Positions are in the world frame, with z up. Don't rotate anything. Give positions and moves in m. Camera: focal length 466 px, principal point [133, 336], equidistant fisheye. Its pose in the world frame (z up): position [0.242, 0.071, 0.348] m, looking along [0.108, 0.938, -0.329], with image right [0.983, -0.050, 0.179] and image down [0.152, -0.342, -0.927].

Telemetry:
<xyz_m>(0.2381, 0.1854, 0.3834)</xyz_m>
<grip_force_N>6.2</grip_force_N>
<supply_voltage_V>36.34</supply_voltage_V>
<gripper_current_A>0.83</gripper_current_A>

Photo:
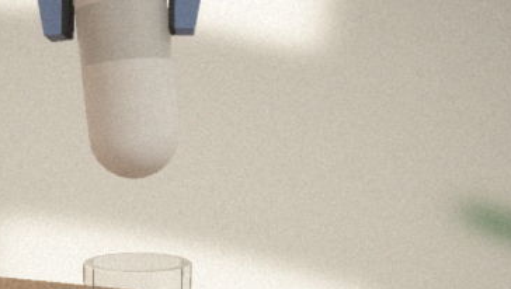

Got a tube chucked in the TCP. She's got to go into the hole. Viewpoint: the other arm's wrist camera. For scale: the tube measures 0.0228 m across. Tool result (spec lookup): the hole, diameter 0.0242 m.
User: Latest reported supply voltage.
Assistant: 36.34 V
